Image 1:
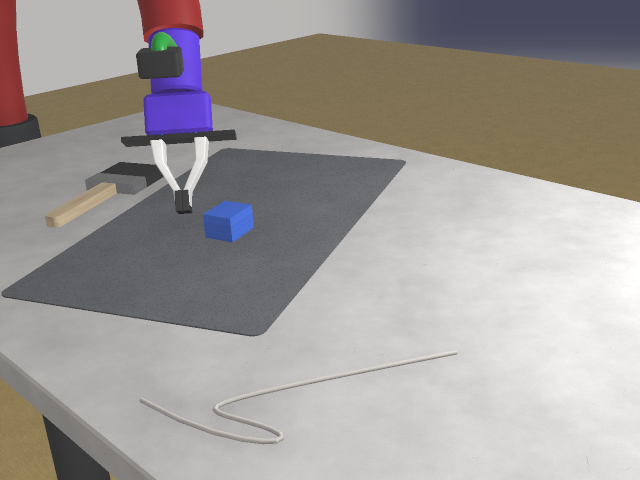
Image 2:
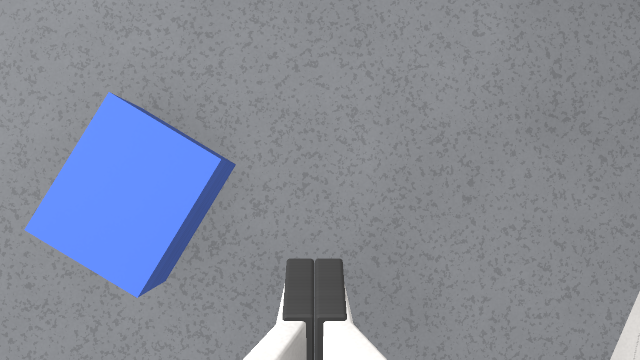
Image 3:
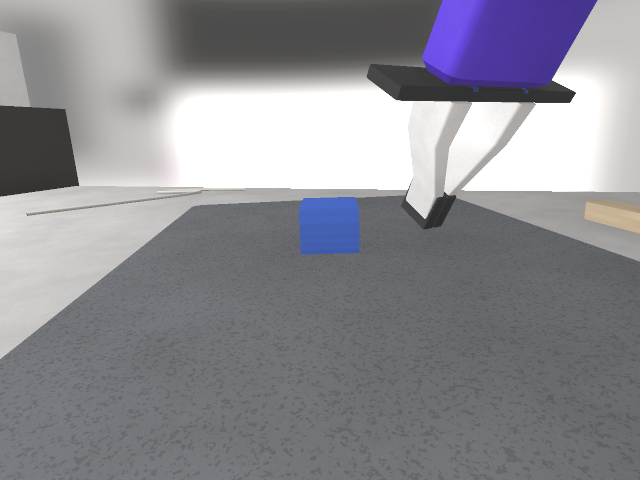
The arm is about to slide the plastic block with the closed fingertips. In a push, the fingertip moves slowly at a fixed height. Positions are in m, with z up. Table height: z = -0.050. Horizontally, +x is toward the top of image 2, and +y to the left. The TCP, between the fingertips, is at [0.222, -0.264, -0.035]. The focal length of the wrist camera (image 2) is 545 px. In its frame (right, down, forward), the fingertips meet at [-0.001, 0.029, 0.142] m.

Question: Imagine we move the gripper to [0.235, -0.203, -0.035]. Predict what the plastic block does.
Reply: It slides, and turns clockwise by about 50° (seen from above).

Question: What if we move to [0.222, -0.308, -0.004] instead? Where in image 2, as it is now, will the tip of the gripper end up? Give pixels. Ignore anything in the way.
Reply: [529, 320]
